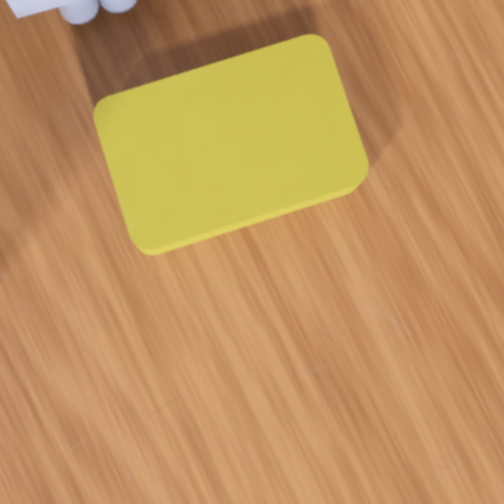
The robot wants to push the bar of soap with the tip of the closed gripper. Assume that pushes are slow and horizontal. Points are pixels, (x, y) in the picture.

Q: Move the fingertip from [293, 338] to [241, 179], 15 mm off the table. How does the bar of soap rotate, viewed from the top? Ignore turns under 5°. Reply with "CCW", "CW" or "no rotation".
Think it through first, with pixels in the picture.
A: In the picture, it goes mostly up.
The center of mass is at [230, 146].
The push's line passes through the center of mass.
Pushing up, through the center of mass, slides it with almost no turn.
Answer: no rotation
